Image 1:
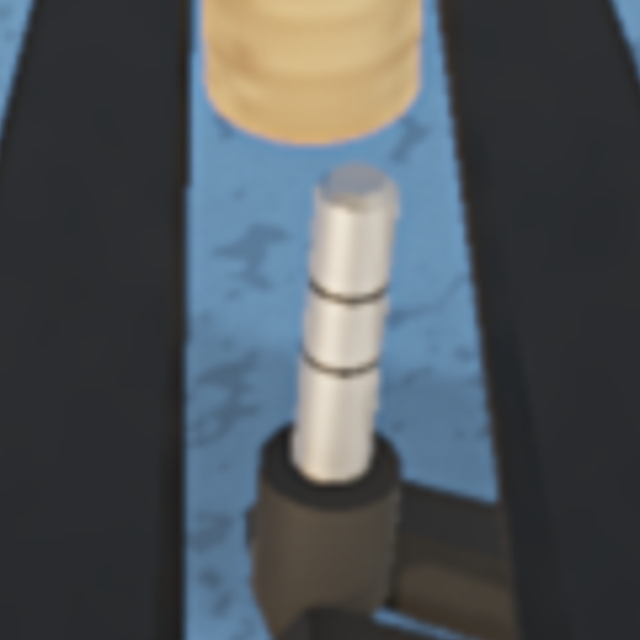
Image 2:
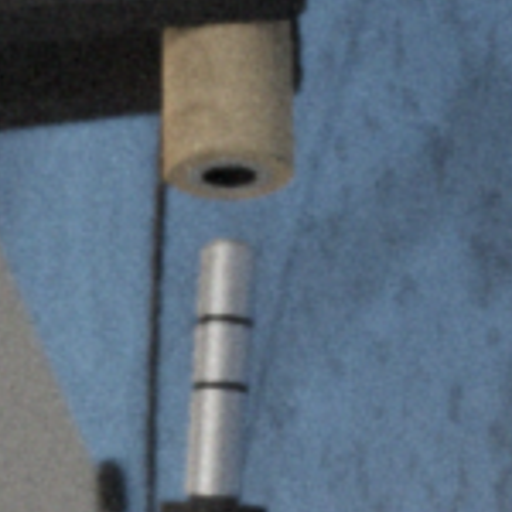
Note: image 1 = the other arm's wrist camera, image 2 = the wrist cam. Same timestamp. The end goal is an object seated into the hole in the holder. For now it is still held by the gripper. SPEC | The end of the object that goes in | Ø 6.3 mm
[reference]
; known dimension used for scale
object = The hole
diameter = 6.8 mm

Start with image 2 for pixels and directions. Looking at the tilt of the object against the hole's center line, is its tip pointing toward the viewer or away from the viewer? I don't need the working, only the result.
Toward
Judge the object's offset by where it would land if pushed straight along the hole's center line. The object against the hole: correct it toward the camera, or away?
away
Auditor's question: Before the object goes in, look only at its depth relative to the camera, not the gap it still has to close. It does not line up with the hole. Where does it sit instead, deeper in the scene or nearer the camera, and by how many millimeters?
Nearer the camera, 3.3 mm
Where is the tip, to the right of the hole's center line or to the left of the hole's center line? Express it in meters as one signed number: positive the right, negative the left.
0.0000
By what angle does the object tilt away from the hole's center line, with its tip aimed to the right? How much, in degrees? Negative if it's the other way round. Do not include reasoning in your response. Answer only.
5
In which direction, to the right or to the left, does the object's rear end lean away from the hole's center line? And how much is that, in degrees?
Left, 5°
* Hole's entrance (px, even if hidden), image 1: (313, 80)
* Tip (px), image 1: (358, 179)
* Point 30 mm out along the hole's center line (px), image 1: (319, 365)
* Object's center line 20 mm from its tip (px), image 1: (339, 375)
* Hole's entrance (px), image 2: (229, 176)
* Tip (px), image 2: (230, 243)
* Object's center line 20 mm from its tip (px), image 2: (219, 416)
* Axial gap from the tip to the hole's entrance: 0.0098 m
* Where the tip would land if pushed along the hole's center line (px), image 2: (229, 165)
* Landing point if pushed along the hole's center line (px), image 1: (357, 79)
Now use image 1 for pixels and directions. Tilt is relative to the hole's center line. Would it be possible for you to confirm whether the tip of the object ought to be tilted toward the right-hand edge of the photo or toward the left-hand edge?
It ought to be tilted toward the left-hand edge.
